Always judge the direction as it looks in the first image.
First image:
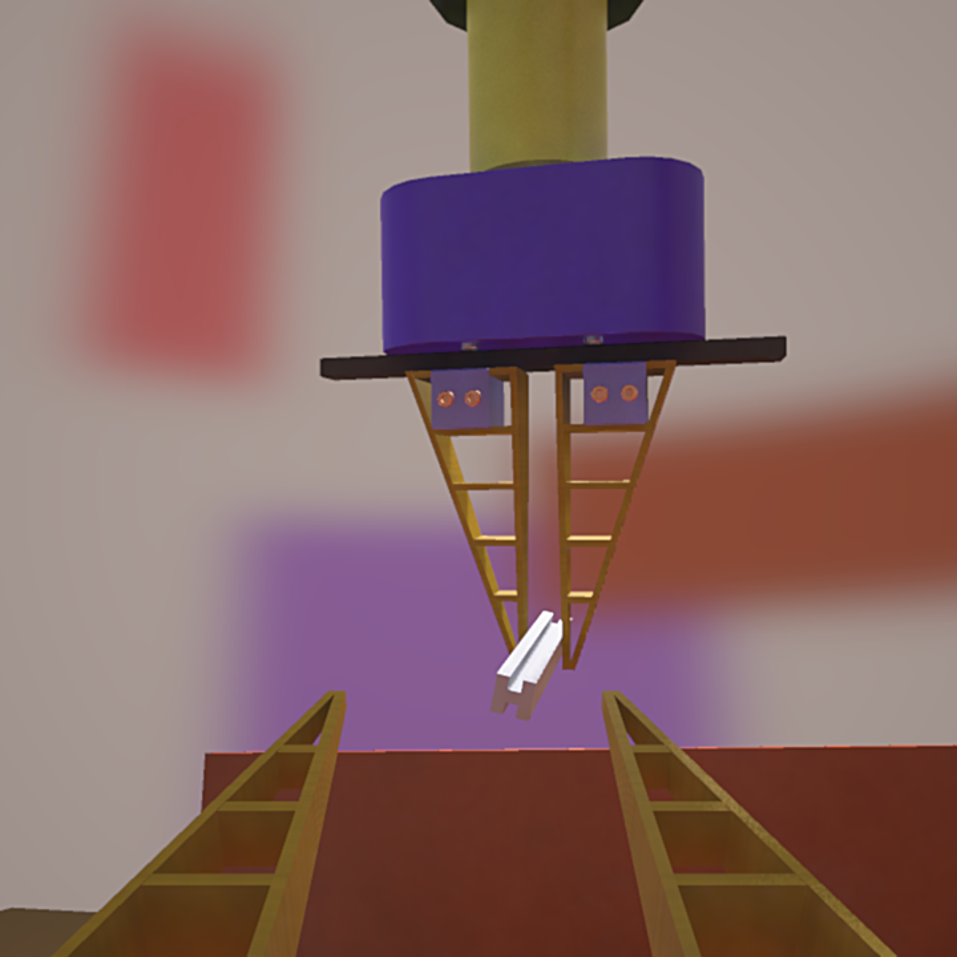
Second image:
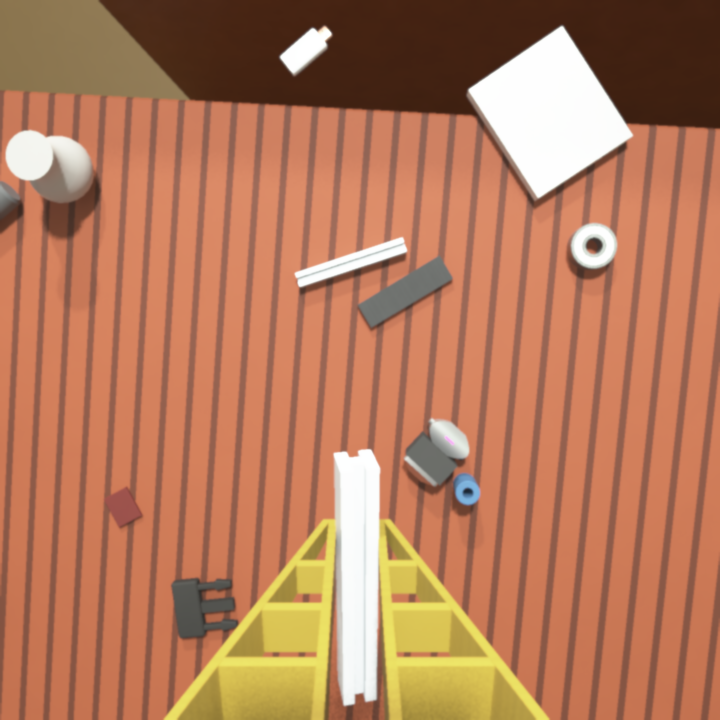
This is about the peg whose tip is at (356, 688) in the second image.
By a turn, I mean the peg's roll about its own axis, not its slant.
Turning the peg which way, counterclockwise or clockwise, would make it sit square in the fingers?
counterclockwise
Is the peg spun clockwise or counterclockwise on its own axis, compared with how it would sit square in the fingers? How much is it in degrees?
clockwise, 12°
